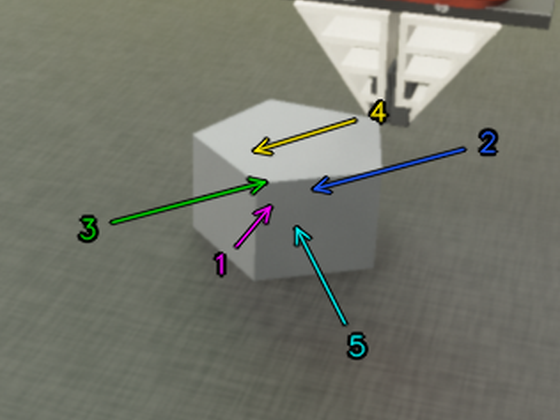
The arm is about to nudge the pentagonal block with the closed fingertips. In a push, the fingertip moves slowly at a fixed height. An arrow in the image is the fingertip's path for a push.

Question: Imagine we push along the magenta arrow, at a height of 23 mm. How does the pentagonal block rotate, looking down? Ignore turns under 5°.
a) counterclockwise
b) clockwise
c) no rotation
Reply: c
